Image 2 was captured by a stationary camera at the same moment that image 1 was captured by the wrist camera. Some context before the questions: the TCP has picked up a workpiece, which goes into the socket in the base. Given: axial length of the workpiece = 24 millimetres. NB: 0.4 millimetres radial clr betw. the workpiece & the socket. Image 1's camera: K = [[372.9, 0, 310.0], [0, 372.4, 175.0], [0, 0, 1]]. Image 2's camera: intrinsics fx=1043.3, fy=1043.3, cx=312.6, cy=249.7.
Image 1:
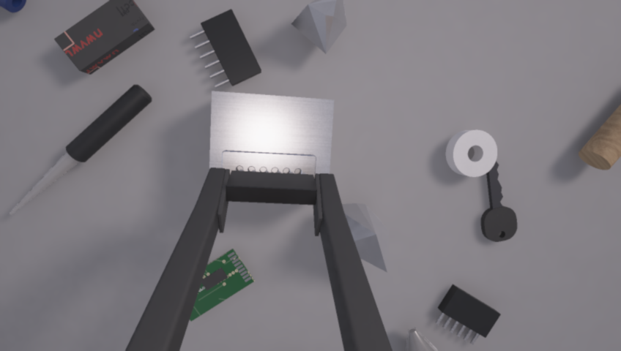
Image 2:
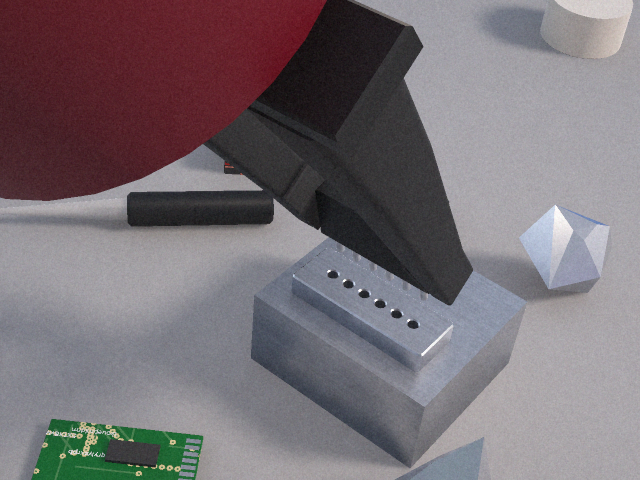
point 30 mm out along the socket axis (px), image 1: (270, 178)
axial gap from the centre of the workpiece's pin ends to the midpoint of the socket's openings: 10.0 mm
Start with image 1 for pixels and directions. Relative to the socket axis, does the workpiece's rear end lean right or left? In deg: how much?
left, 2 degrees
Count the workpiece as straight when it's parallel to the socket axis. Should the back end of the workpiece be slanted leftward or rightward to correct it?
It should be slanted rightward.
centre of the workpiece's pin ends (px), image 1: (272, 173)
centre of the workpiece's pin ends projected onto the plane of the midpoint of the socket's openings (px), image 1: (272, 170)
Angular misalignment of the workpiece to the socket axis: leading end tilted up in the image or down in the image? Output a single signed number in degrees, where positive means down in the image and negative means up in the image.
-14
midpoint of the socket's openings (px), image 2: (372, 298)
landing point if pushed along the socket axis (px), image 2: (376, 301)
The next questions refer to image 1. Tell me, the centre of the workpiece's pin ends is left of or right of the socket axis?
right
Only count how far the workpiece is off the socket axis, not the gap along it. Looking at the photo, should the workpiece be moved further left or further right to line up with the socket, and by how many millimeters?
Further left, 1.4 mm
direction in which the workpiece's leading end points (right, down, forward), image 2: [0.10, 0.61, 0.79]
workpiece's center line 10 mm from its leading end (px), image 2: (379, 247)
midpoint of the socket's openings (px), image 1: (269, 170)
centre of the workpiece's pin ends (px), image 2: (381, 272)
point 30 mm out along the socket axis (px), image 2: (387, 208)
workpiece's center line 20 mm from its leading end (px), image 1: (271, 191)
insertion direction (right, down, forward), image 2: [-0.08, 0.73, 0.68]
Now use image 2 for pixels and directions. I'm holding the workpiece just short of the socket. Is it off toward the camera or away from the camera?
It's off toward the camera.
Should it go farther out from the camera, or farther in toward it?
Farther out from the camera, 0.7 mm.
